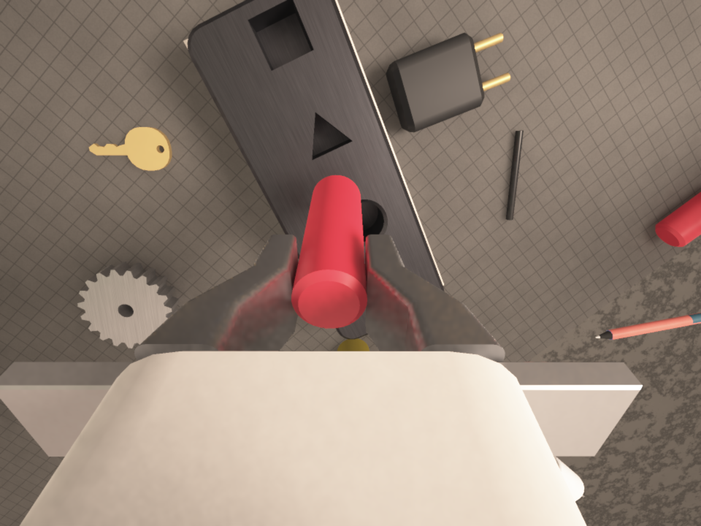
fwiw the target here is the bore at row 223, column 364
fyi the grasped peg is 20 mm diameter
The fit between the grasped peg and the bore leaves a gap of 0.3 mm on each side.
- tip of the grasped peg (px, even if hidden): (336, 196)
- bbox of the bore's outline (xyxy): [343, 202, 384, 242]
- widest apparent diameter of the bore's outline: 41 px
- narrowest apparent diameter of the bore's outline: 39 px
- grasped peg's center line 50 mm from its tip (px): (332, 262)
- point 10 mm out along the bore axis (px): (366, 228)
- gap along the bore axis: 0.0237 m
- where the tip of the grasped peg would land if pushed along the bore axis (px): (334, 187)
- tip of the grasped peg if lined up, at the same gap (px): (370, 236)
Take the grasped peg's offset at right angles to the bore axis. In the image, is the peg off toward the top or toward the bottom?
Top
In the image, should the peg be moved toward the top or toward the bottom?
Bottom
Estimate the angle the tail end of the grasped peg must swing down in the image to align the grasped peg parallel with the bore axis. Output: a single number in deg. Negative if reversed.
-13
